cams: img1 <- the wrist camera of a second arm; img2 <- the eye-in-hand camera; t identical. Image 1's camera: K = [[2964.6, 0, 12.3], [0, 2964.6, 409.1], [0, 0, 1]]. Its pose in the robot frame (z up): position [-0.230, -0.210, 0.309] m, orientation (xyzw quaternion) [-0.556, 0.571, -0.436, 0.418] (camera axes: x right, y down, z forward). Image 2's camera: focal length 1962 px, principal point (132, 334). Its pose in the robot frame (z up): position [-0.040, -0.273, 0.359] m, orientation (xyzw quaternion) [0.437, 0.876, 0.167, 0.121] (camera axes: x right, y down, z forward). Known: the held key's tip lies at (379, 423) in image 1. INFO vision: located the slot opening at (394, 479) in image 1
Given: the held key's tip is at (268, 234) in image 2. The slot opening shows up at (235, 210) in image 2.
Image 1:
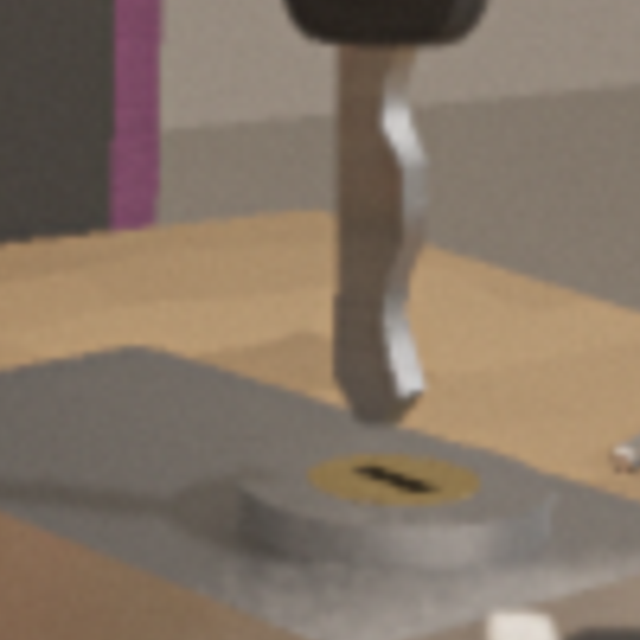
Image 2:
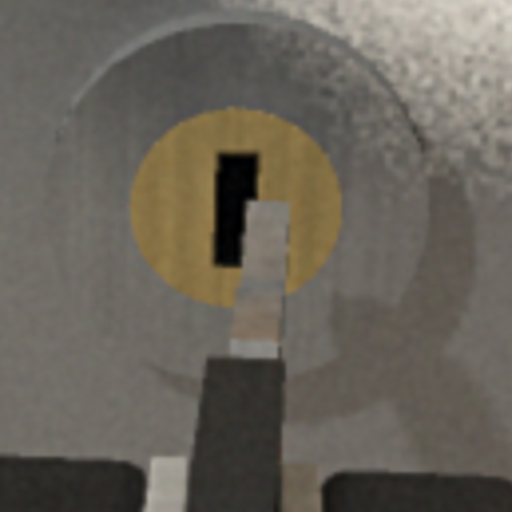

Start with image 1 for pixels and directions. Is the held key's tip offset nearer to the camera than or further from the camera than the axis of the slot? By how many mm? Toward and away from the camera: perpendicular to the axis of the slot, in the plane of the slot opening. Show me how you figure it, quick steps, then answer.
Image 1: tip at (379, 423), slot at (394, 479)
Image 2: tip at (268, 234), slot at (235, 210)
Let g be the gap along the axis, d the offset away from image 1's camera, and s the offset to the right in image 1
s ≈ -1.3 mm
In image 1 it looks 4.4 mm out along the axis: 0.96 g + 0.29 d = 4.4
In image 2 it looks 2.1 mm across the axis (right is positive): -0.69 d - 0.72 s = 2.1
Solving: g = 5.1 mm, d = -1.7 mm
Answer: 1.7 mm nearer

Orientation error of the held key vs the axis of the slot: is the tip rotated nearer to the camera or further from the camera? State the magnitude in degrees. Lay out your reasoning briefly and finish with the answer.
If it were straight, the held key would be seen about 74° from end-on
It's seen about 79° from end-on
Its tail end leans 79 - 74 = 5° further from the camera, so its tip points nearer to the camera
Answer: 5 degrees nearer

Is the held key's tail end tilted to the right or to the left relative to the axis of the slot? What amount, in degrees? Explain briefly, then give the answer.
Tip at (379, 423)
30 mm back along its center line: (381, 40)
If it were straight, that would be at (396, 43)
The difference has a component of 14.6 px to the left
At about 13.17 px/mm, that's 14.6 / 13.17 = 1.1 mm
Its tail end leans asin(1.1 / 30) = 2° that way, so its tip points to the right
Answer: 2 degrees left
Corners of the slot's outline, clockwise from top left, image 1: (346, 470), (371, 464), (442, 488), (417, 495)
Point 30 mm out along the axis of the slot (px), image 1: (410, 107)
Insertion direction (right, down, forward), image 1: [-0.01, 0.96, 0.27]
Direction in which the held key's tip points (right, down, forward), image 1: [0.02, 0.98, 0.18]
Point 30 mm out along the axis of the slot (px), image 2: (225, 408)
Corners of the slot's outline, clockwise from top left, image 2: (216, 150), (259, 152), (255, 268), (212, 266)
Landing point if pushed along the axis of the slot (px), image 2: (268, 206)
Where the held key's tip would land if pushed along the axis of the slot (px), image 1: (377, 485)
